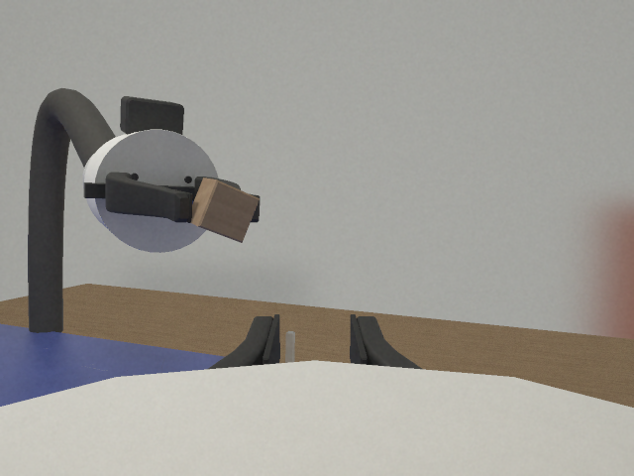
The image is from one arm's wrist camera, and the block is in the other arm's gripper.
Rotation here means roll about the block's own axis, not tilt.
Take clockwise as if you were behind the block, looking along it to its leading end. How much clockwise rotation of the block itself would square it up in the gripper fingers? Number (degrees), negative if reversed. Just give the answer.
21
